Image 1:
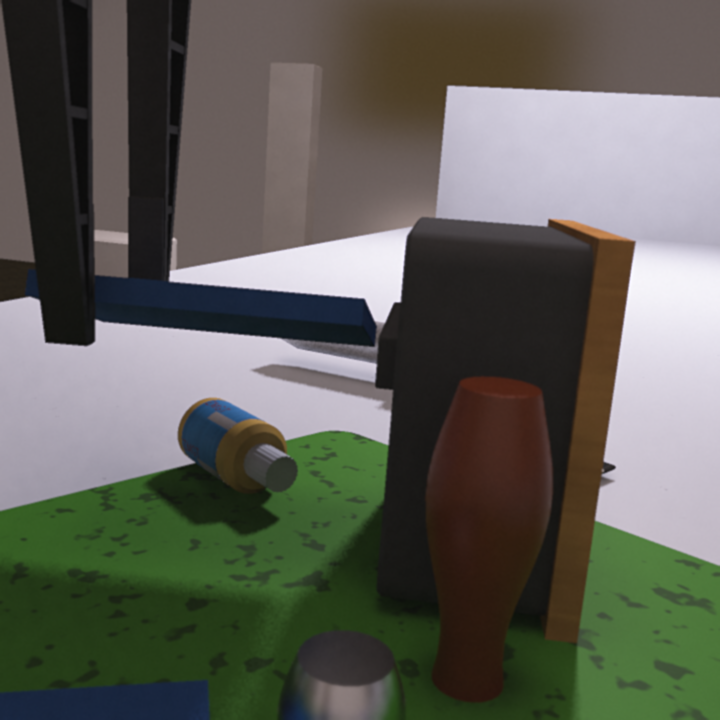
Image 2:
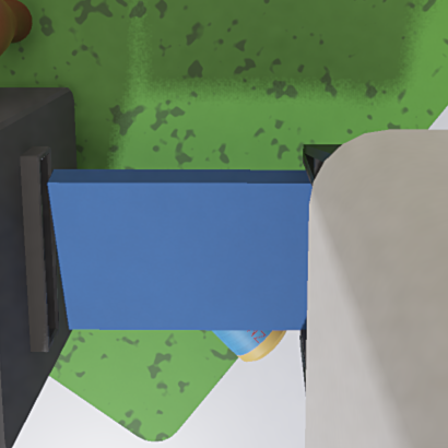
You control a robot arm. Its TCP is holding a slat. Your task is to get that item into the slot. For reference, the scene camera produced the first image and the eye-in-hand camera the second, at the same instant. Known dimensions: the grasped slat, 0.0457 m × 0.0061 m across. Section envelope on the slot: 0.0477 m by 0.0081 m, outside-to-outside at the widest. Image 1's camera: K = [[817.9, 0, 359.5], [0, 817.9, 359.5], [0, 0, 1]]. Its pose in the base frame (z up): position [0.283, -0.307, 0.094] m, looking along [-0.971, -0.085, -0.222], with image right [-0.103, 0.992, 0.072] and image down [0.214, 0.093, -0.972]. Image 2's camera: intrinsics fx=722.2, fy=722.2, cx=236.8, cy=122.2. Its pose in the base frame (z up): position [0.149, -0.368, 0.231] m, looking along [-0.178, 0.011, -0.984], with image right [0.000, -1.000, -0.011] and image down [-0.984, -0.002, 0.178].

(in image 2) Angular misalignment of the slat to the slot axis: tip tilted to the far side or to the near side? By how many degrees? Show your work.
If it were straight, the slat would be seen about 76° from end-on
It's seen about 76° from end-on
Its tail end leans 76 - 76 = 0°
Final answer: 0°
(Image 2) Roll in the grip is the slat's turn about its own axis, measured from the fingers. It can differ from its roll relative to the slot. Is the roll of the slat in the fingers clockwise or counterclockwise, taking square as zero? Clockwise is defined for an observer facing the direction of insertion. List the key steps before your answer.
Across its tip, its midline runs from (50, 175) to (71, 321)
Square in the fingers, that would run from (57, 164) to (65, 337)
So it's rolled about 18° counterclockwise
Final answer: Counterclockwise
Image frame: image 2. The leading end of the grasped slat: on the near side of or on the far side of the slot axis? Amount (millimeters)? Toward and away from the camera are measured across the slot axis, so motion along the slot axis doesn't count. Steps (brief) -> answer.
Image 2: tip at (61, 252), slot at (49, 248)
Image 1: tip at (370, 325), slot at (385, 340)
Let g be the gap along the axis, d the offset away from image 2's camera, and s the offset downward in image 2
s ≈ 1.0 mm
In image 2 it looks 2.9 mm out along the axis: 0.97 g + 0.26 d = 2.9
In image 1 it looks -3.2 mm across the axis (down is positive): 0.85 d - 0.53 s = -3.2
Solving: g = 3.8 mm, d = -3.1 mm
Final answer: 3.1 mm to the near side
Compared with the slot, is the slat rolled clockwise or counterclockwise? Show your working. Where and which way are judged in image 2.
Across its tip, its midline runs from (50, 175) to (71, 321)
Matched to the slot, that would run from (57, 164) to (65, 337)
So it's rolled about 18° counterclockwise
Final answer: Counterclockwise
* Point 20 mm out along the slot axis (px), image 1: (305, 332)
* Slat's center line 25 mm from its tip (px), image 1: (271, 316)
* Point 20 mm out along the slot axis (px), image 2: (127, 249)
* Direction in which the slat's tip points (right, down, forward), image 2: [-1.00, 0.00, 0.01]
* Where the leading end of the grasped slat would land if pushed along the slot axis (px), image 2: (46, 252)
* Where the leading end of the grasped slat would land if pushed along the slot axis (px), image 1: (386, 326)
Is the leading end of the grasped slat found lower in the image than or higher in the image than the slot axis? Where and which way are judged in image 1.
Higher
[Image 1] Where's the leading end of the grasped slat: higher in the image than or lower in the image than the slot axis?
Higher
